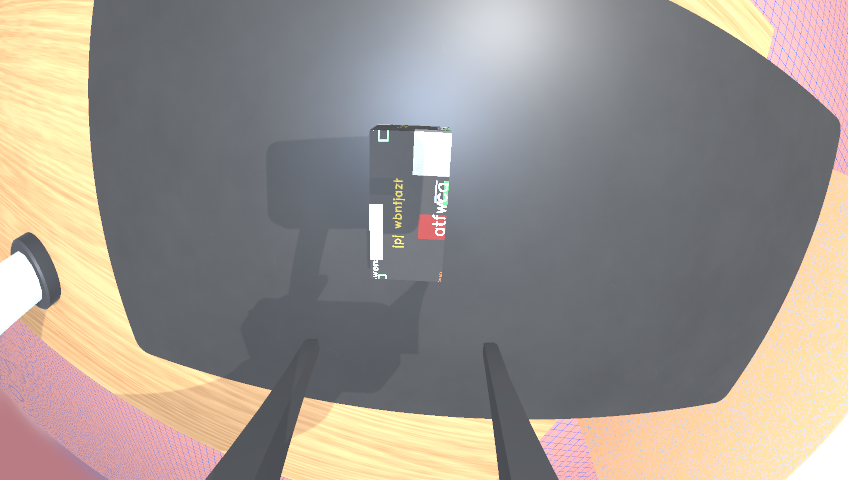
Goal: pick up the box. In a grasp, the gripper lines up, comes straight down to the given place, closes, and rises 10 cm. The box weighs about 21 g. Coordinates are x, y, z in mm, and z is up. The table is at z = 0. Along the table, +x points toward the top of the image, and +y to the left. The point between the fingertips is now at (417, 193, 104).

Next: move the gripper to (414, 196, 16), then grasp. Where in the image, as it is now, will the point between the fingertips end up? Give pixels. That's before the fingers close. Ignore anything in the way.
(407, 243)

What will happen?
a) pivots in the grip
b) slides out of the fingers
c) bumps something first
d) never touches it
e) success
e

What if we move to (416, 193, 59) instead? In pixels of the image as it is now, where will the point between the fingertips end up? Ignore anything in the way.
(407, 281)

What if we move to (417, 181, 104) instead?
(437, 347)

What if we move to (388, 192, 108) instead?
(404, 410)
